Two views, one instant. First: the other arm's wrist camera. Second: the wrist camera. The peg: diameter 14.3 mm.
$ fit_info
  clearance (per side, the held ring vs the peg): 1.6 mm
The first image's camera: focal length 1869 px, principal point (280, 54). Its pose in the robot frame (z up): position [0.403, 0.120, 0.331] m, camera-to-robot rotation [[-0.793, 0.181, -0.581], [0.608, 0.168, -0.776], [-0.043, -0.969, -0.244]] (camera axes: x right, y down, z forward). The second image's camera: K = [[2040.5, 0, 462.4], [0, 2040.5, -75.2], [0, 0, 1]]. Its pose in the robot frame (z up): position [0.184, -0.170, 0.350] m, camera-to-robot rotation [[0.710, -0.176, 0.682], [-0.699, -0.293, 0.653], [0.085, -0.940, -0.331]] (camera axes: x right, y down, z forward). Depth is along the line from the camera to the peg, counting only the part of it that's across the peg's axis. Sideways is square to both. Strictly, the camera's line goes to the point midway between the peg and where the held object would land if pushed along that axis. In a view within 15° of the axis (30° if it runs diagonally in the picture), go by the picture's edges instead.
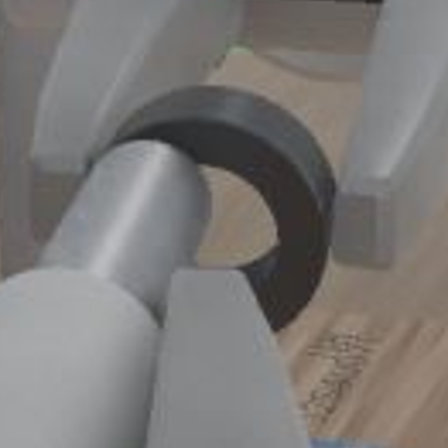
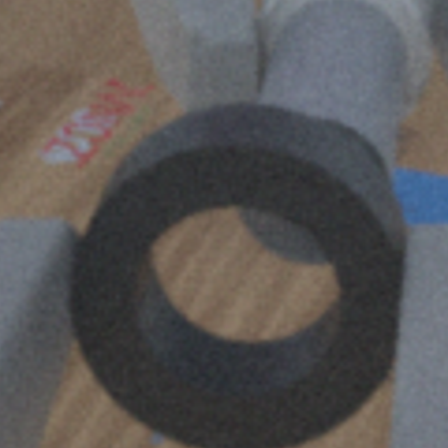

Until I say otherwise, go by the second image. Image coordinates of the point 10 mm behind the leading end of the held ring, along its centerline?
(238, 300)

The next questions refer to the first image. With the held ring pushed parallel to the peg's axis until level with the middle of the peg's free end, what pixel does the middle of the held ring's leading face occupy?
(197, 245)

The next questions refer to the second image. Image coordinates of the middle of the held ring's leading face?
(250, 252)

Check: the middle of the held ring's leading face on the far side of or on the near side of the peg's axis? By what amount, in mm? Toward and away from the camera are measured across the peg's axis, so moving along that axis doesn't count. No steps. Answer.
6.1 mm to the far side

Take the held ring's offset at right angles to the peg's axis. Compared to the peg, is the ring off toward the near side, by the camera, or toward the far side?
Toward the far side, 6.1 mm.

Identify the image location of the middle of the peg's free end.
(313, 192)

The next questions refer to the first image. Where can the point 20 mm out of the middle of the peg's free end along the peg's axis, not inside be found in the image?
(181, 135)

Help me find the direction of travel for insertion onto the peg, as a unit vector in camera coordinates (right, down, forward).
[-0.13, 0.32, -0.94]

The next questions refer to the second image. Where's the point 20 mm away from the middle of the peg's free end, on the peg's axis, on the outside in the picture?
(293, 286)

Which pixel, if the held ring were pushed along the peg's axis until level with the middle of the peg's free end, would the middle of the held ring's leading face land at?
(253, 242)

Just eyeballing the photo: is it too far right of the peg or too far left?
It's too far left.

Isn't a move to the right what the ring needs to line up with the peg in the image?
Yes

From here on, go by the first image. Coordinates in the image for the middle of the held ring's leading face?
(201, 237)

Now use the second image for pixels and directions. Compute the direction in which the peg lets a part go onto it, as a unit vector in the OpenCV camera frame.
[0.01, -0.26, 0.97]

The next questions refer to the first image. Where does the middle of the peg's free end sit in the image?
(149, 200)
